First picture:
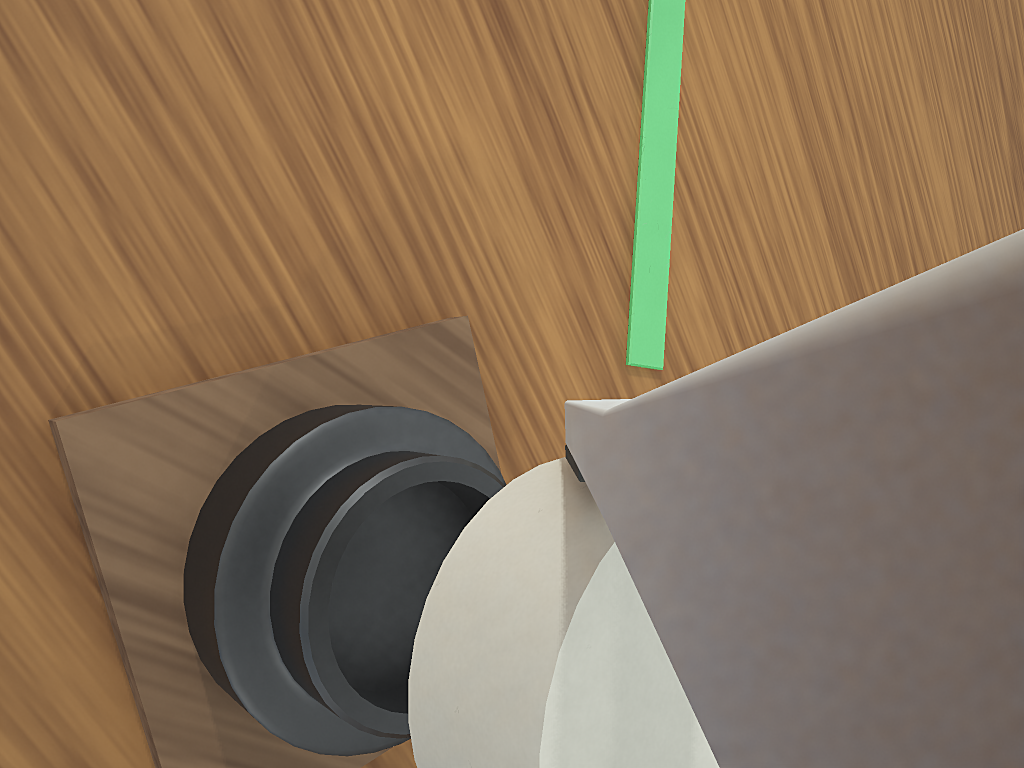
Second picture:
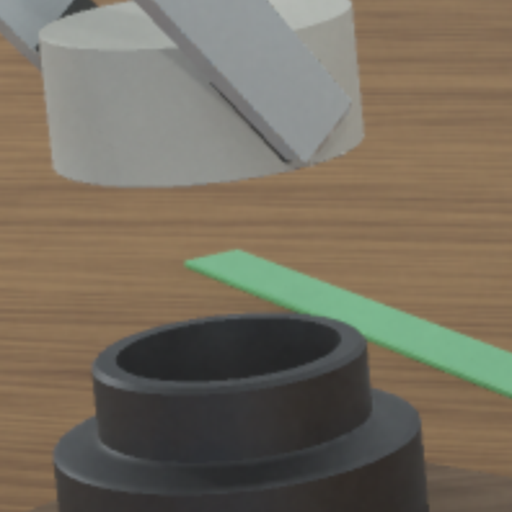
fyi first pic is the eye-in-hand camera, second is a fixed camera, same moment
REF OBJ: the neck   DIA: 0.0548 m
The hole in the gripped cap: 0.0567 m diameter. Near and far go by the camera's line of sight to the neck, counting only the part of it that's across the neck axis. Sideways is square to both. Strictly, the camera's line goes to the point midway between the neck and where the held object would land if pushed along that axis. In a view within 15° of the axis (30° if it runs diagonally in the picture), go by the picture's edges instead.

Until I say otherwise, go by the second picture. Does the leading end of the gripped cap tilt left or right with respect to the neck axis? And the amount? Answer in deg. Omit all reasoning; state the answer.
0°
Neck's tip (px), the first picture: (434, 595)
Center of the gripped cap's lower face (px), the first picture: (576, 651)
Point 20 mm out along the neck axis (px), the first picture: (496, 619)
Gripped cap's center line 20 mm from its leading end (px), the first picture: (677, 690)
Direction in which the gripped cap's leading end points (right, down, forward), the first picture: [-0.62, 0.00, 0.78]
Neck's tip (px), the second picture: (228, 348)
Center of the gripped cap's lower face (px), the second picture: (208, 150)
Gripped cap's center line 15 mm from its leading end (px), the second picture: (201, 76)
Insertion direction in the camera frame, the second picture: [0.09, 0.98, 0.18]
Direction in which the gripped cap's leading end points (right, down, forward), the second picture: [0.09, 0.98, 0.18]
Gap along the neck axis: 40.4 mm
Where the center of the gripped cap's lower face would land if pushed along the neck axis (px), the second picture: (228, 348)
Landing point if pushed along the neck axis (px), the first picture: (434, 595)
